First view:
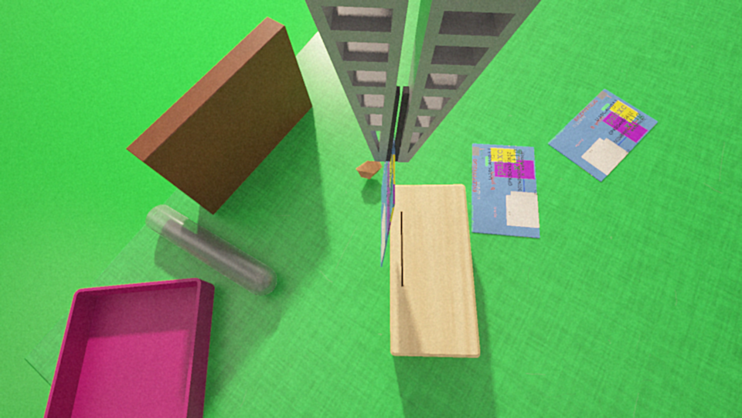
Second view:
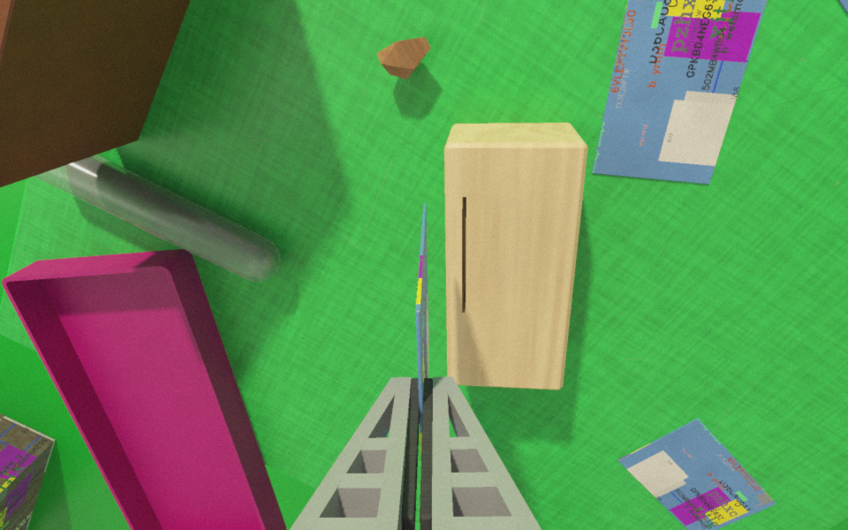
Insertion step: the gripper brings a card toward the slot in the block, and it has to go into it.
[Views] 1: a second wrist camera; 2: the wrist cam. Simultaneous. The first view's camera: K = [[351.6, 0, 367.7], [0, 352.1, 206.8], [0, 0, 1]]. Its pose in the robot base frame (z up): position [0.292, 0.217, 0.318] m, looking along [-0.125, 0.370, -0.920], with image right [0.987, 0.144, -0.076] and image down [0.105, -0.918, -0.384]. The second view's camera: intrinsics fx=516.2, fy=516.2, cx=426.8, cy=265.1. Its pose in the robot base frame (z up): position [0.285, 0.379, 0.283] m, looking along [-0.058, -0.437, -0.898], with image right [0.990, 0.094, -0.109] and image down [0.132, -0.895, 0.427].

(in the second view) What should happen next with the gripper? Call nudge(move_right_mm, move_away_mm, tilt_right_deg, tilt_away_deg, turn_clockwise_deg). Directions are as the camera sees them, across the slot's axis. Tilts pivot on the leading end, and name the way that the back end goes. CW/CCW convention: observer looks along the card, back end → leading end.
nudge(13.9, 3.8, -5, 4, 0)
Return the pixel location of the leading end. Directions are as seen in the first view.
x=381, y=226
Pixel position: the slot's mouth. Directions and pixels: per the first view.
x=401, y=247
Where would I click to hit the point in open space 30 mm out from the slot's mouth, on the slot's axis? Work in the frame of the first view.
x=402, y=233
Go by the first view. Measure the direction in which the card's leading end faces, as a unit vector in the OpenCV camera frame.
[-0.02, 0.44, 0.90]
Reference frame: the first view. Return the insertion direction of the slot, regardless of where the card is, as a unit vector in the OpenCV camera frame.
[0.08, 0.38, 0.92]
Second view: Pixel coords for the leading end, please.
x=426, y=272
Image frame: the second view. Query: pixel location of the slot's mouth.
x=464, y=257
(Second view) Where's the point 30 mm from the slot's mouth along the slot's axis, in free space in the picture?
x=460, y=290
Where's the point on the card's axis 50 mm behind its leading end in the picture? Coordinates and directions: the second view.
x=424, y=338
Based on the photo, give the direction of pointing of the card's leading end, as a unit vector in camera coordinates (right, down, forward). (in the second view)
[0.01, -0.37, 0.93]
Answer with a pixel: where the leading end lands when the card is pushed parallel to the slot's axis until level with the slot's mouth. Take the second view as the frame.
x=433, y=244
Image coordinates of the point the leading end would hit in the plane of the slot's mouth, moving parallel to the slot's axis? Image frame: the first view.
x=383, y=239
